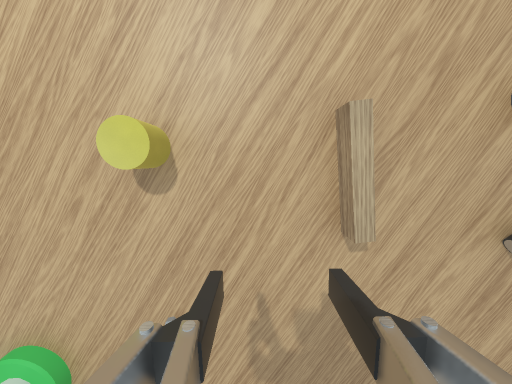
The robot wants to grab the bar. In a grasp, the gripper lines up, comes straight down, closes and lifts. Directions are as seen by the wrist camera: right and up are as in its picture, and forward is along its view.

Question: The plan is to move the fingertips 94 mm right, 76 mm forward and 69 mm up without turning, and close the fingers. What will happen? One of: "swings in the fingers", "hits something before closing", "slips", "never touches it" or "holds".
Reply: holds

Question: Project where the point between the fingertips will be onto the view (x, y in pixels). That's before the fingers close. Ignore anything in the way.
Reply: [366, 174]
